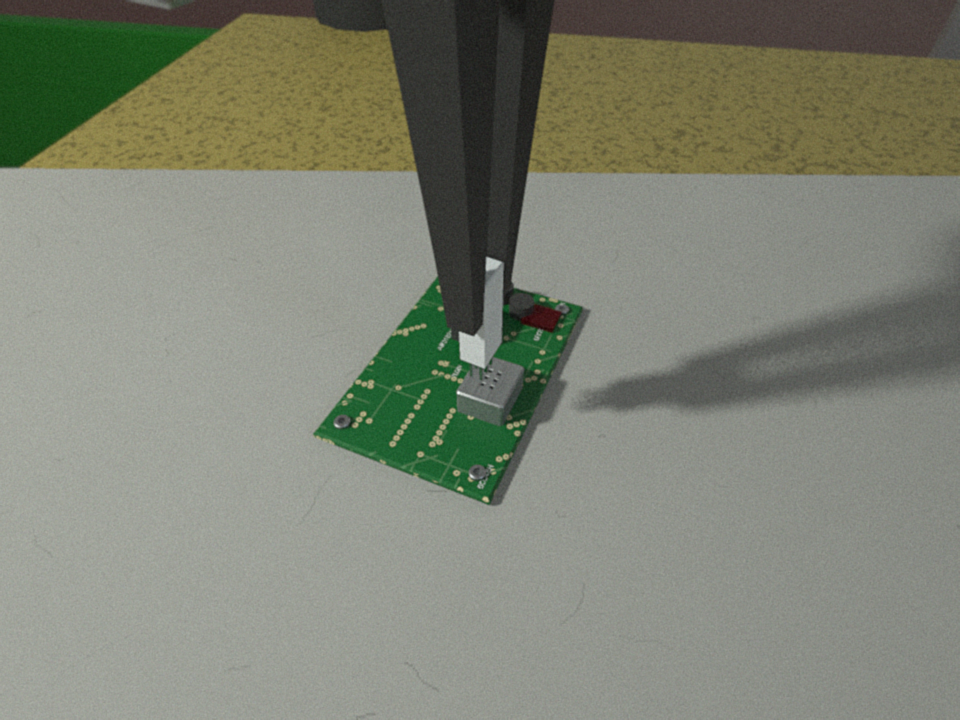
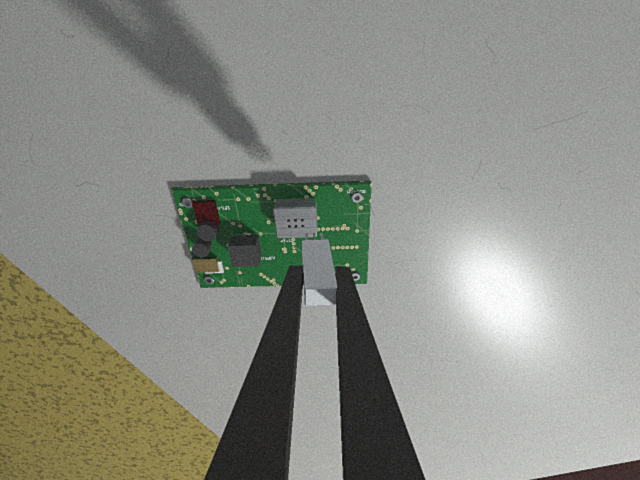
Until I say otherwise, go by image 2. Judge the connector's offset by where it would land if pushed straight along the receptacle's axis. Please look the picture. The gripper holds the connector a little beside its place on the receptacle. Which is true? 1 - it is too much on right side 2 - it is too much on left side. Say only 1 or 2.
1

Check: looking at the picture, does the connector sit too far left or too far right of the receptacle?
Too far right

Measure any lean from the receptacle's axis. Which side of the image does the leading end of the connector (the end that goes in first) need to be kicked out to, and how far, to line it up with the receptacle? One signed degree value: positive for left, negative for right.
-5°

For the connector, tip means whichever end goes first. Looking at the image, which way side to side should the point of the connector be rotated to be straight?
Right

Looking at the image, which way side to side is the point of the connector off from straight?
Left

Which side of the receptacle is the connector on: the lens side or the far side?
the lens side

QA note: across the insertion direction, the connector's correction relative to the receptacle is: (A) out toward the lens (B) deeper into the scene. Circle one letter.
B

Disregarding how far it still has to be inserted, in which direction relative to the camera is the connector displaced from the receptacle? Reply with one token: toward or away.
toward

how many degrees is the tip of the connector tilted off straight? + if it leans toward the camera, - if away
-2°
